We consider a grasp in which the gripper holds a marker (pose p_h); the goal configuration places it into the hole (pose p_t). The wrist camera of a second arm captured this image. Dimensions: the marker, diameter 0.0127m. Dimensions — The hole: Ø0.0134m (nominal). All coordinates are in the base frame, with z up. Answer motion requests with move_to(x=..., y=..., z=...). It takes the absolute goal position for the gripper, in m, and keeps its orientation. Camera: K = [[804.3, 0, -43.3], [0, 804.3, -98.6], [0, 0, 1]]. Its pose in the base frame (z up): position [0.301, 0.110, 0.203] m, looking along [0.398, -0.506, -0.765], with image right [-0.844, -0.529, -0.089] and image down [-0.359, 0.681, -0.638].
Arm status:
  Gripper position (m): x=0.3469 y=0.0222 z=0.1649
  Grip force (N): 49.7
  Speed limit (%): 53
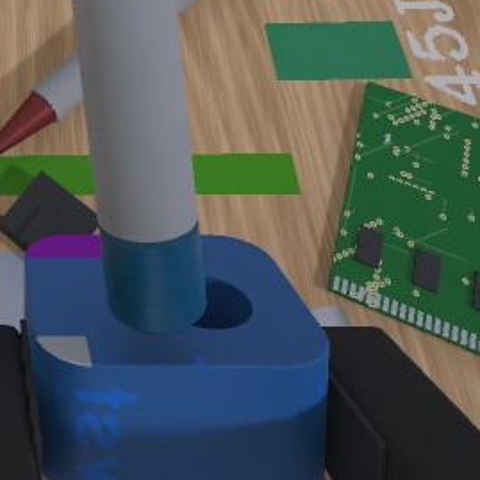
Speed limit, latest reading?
53%

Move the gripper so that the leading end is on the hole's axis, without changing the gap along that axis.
move_to(x=0.3434, y=0.0116, z=0.1570)

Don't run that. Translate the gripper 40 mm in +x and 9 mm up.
move_to(x=0.3869, y=0.0222, z=0.1739)
